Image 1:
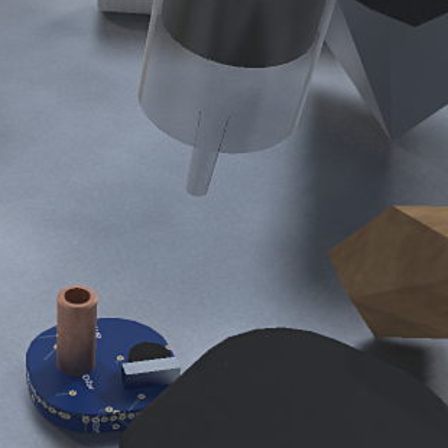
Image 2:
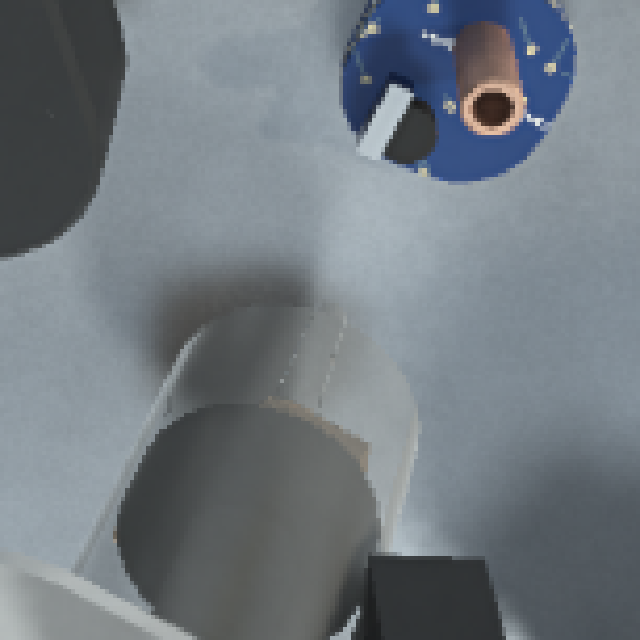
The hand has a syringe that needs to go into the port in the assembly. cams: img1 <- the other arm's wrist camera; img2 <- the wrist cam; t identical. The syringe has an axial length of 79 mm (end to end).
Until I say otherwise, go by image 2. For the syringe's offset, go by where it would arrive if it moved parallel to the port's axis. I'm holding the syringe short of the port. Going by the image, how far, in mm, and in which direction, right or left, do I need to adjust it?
19 mm, right
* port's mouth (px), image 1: [77, 296]
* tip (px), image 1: [196, 189]
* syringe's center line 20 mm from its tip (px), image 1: [221, 88]
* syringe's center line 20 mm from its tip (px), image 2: [286, 429]
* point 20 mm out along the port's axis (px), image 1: [79, 202]

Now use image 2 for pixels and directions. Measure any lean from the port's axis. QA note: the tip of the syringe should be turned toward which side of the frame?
Left

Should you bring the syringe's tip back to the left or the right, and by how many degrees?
The left, 11°
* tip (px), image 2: [329, 316]
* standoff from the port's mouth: 29 mm
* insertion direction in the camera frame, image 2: [0.07, -0.47, 0.88]
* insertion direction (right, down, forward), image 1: [0.04, 0.81, 0.59]
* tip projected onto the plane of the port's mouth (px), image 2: [331, 179]
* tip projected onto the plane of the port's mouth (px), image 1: [184, 329]

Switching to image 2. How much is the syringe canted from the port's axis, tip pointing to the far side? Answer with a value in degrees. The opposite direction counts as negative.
3

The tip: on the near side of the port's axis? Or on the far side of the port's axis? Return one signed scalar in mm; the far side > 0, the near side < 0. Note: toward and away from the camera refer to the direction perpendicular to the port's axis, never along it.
7
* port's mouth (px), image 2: [492, 108]

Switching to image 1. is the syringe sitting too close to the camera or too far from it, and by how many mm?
too close to the camera, 7 mm

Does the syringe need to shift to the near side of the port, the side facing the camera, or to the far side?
far
